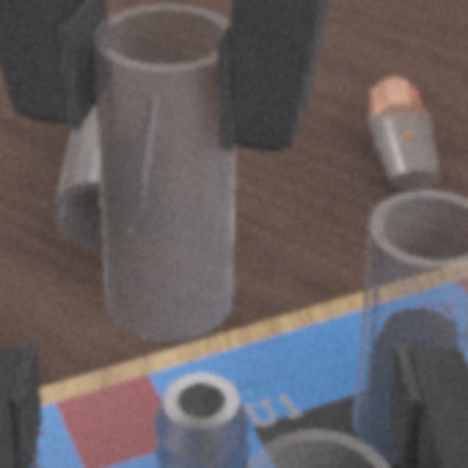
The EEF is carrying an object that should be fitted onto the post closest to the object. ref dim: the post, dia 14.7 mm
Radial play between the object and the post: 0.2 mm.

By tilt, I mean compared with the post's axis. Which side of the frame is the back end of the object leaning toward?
Right
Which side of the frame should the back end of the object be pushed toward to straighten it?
Left
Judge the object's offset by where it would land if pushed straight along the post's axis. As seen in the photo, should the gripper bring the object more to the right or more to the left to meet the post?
It should bring it more to the right.
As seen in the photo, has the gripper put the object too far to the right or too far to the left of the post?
It has put it too far to the left.
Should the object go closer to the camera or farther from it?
Closer
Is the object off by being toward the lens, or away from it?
Away from the lens, 5.8 mm.
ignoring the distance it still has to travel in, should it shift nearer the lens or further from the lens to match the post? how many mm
nearer the lens, 5.8 mm
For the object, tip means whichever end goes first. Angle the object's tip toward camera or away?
away
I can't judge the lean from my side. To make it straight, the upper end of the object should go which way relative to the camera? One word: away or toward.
toward
